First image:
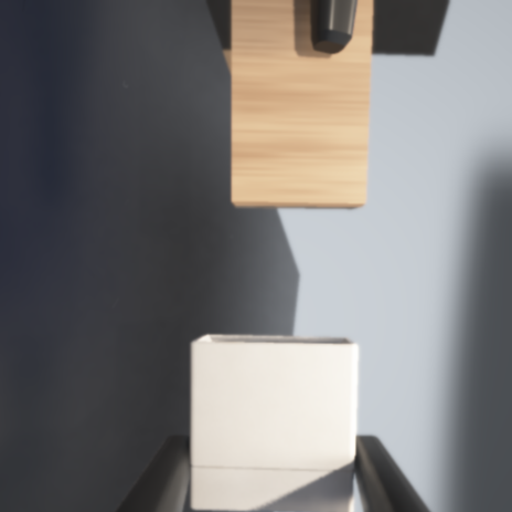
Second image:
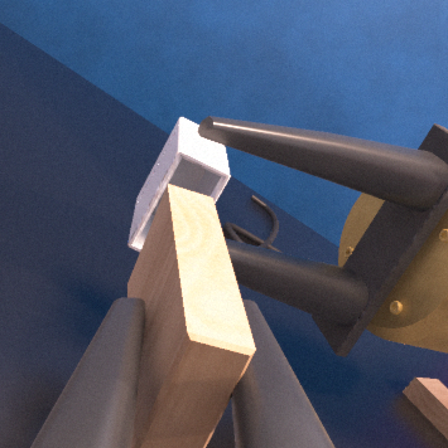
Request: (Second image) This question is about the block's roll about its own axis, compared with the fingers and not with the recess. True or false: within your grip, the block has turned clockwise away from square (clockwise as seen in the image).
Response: True
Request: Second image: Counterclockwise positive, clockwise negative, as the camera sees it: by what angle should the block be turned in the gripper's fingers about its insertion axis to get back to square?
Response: 20°
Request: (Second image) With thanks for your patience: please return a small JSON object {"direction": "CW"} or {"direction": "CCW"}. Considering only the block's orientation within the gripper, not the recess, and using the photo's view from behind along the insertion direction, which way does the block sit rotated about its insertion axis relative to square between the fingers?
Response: {"direction": "CW"}
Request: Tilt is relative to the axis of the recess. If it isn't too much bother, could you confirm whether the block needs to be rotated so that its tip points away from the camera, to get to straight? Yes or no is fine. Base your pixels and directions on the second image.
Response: Yes
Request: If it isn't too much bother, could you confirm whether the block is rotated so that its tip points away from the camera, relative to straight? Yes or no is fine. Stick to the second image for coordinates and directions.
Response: No
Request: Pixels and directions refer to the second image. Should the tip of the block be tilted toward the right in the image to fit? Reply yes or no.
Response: yes
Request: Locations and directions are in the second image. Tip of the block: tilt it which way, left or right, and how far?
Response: 5° to the right
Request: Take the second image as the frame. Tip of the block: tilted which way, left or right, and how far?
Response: 5° to the left
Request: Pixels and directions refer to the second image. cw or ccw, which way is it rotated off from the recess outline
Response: ccw
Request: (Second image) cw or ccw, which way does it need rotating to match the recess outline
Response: cw
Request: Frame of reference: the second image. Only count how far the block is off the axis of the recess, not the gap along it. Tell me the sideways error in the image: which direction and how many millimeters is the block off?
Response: Left, 2.0 mm
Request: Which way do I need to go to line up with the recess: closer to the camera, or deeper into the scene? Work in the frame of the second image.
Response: Deeper into the scene.
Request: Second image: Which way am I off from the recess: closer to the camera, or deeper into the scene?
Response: Closer to the camera.
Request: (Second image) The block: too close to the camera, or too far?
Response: Too close
